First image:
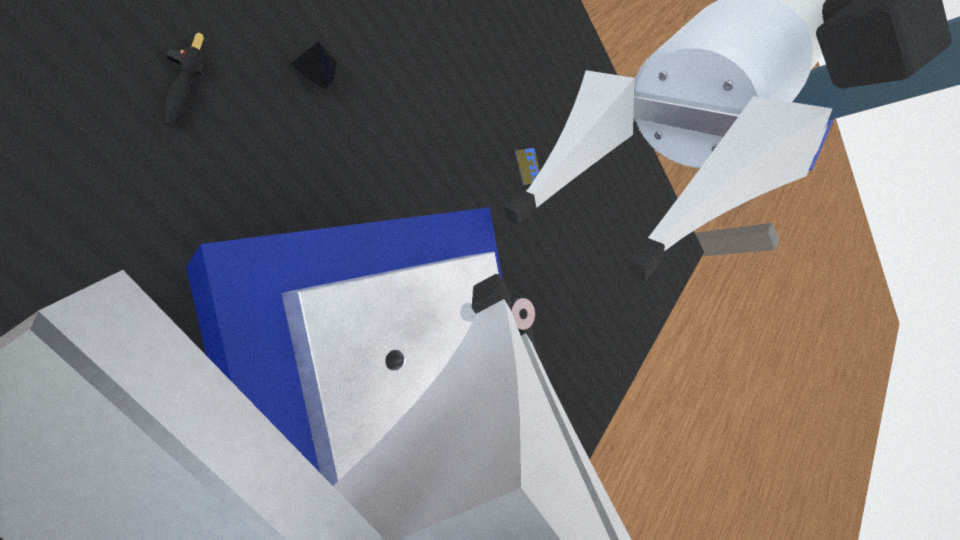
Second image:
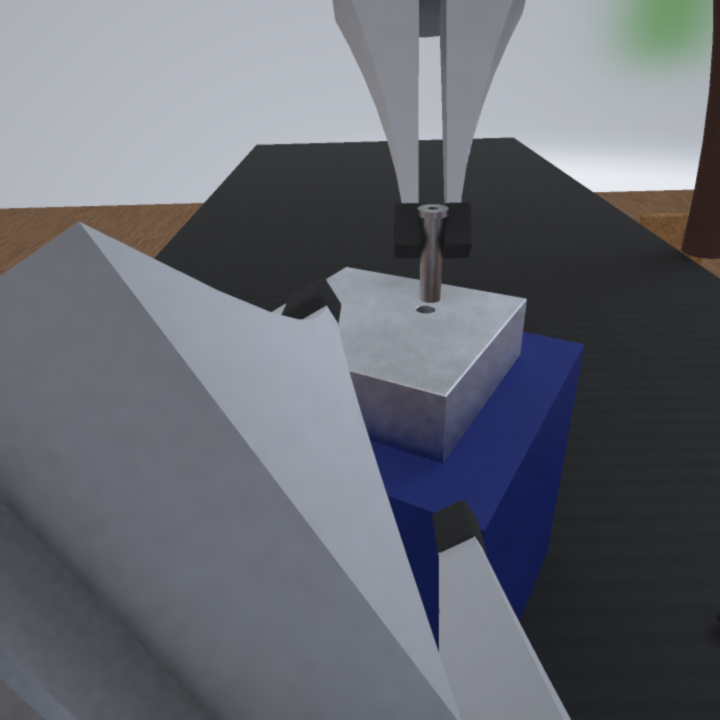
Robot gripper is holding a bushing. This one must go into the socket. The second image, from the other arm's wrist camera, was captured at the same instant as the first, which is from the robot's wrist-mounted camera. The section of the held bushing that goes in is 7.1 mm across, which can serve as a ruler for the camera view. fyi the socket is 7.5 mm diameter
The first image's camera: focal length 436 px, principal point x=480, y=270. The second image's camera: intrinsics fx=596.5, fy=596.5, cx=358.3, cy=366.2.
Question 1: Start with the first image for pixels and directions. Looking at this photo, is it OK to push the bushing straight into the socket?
Not yet. Move the bushing 20 mm down in the image and 18 mm closer to the camera. Then push it straight in.
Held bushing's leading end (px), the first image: x=468, y=312
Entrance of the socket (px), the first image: x=395, y=360
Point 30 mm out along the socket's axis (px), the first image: x=437, y=370
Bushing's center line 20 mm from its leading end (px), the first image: x=502, y=313
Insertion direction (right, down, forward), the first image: [-0.58, 0.06, 0.81]
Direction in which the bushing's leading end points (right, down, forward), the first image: [-0.58, 0.06, 0.81]
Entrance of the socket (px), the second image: x=425, y=309
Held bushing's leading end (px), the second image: x=430, y=298
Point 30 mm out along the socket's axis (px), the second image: x=428, y=233
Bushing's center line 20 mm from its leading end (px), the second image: x=432, y=240
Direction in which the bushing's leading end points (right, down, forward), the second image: [0.03, 0.87, 0.49]
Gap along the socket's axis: 16 mm
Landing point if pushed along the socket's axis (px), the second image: x=428, y=341
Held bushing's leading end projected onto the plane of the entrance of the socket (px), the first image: x=445, y=311
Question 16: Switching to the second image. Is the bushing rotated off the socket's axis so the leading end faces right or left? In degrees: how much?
0 deg
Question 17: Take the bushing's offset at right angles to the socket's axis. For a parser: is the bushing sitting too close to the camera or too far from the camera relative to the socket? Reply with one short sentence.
It is too close to the camera.
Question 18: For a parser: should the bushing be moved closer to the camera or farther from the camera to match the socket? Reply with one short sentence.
It should be moved farther from the camera.
